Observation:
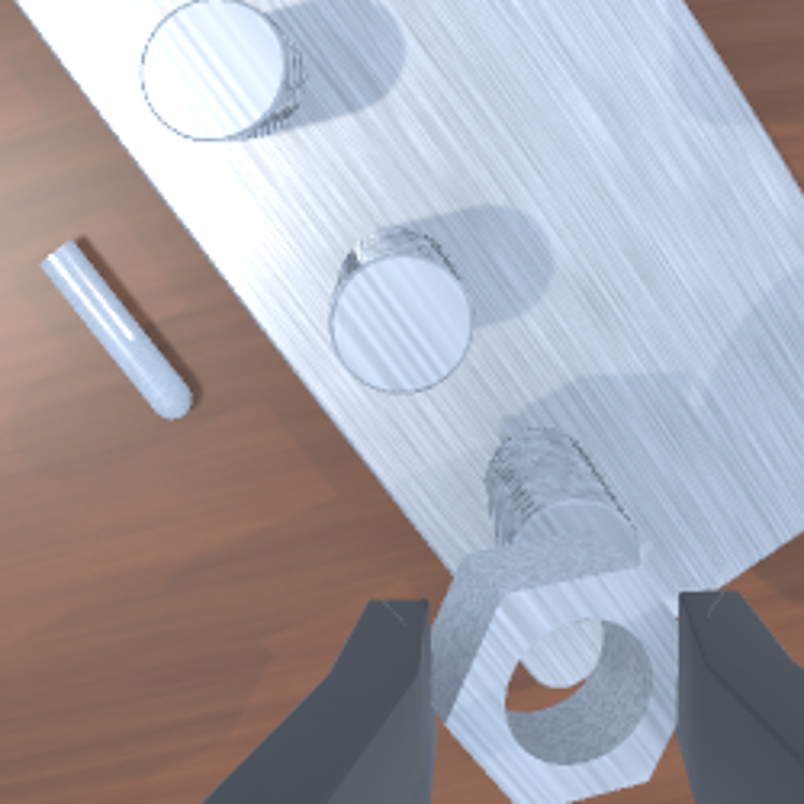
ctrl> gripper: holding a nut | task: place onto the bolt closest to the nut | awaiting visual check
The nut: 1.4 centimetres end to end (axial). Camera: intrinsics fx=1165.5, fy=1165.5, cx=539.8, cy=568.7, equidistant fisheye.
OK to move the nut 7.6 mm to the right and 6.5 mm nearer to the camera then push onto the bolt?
No. Swing the nut's rear end 13° to the left, pivoting on its leading end. Then make that move, and push it straight on.
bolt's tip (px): (576, 563)
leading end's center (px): (535, 645)
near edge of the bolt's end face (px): (556, 507)
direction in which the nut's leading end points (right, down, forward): [-0.35, -0.31, 0.88]
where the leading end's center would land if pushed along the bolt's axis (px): (532, 633)
